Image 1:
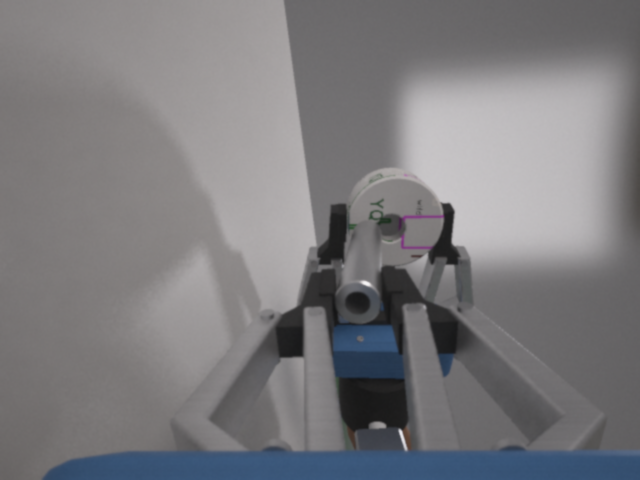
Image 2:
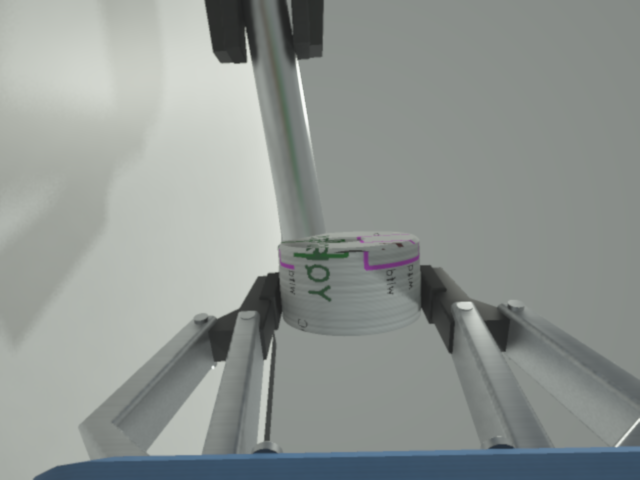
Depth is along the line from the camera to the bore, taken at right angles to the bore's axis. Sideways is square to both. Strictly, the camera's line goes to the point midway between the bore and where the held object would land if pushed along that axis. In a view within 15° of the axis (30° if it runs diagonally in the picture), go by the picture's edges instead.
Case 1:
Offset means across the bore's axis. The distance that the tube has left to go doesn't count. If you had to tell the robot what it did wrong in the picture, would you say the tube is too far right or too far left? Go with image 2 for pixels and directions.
I'd say it's too far left.
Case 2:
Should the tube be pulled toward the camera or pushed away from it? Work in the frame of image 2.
pushed
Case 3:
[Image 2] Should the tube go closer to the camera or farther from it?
Farther
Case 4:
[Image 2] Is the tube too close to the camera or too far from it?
Too close
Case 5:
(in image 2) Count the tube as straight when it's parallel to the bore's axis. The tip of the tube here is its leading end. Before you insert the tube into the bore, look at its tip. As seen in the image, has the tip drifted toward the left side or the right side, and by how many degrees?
The right side, 6 degrees
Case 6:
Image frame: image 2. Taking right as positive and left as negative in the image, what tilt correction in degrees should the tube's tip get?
-6°
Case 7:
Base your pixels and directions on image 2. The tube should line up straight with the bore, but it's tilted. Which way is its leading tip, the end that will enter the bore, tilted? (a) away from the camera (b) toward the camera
b
